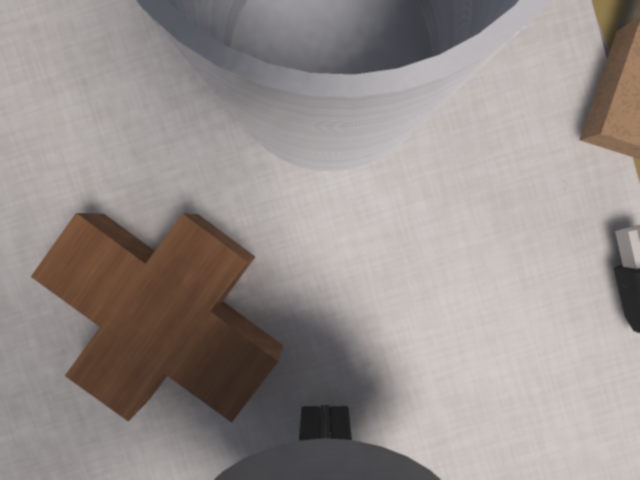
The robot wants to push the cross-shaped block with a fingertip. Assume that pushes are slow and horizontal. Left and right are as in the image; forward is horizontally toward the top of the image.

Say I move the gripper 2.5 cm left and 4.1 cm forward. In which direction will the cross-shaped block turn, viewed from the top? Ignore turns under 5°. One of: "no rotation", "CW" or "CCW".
CCW
